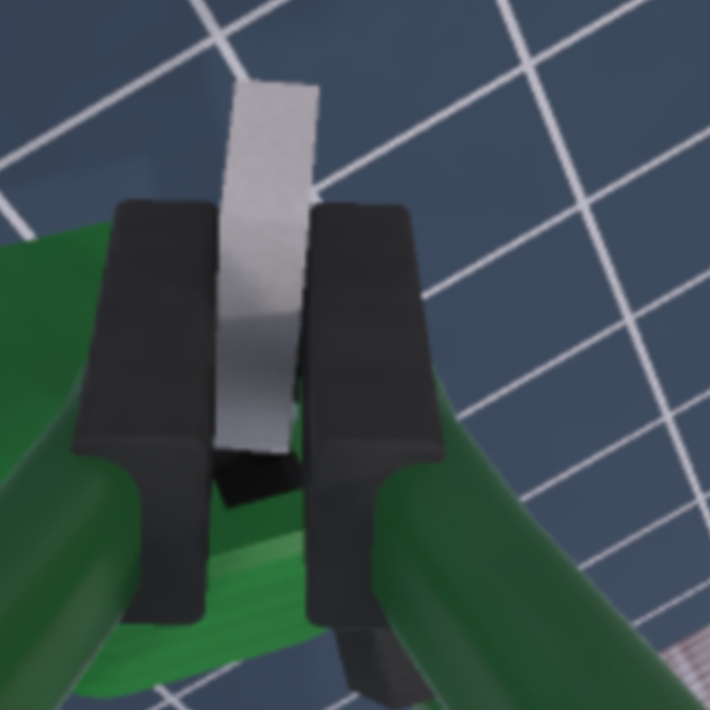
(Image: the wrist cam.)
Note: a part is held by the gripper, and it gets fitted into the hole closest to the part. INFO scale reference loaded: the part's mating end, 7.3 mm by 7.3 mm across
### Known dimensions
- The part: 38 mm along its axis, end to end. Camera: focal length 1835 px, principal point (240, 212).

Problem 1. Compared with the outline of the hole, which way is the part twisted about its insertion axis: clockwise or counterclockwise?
It's twisted clockwise.

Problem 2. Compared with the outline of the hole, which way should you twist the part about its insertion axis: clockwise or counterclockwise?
Twist it counterclockwise.

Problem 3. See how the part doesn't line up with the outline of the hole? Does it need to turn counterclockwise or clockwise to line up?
counterclockwise

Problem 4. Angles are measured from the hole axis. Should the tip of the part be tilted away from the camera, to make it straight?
No
